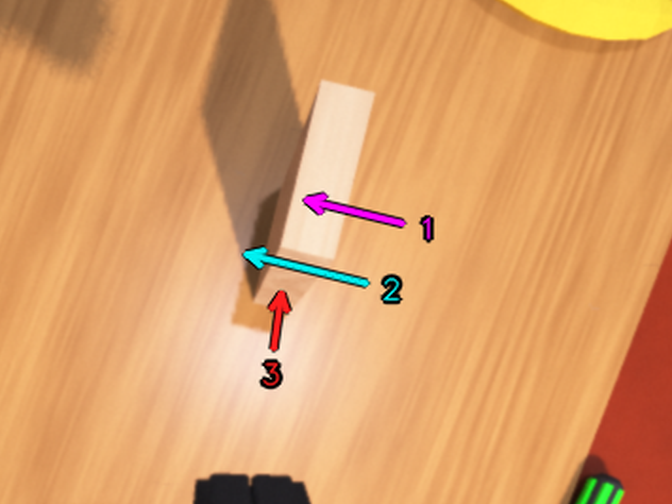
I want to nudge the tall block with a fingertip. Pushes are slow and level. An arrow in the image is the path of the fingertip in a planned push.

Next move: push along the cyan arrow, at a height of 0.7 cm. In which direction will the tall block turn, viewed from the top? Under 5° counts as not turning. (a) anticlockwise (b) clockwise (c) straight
b
